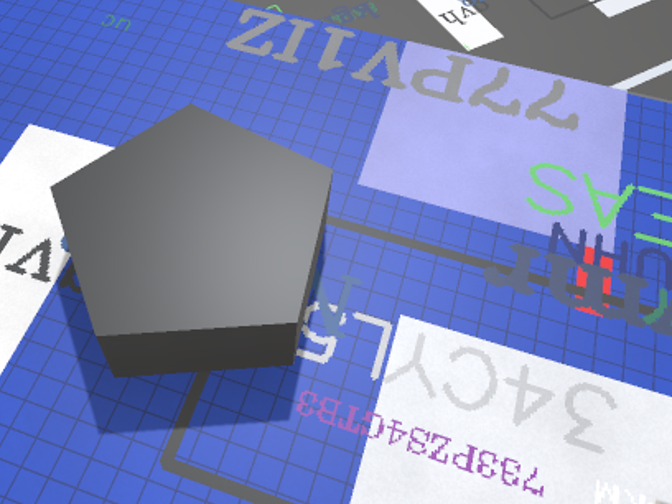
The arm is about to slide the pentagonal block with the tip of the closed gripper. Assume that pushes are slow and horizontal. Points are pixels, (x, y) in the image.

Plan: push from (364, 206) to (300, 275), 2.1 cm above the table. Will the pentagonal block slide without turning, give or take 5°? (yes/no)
no
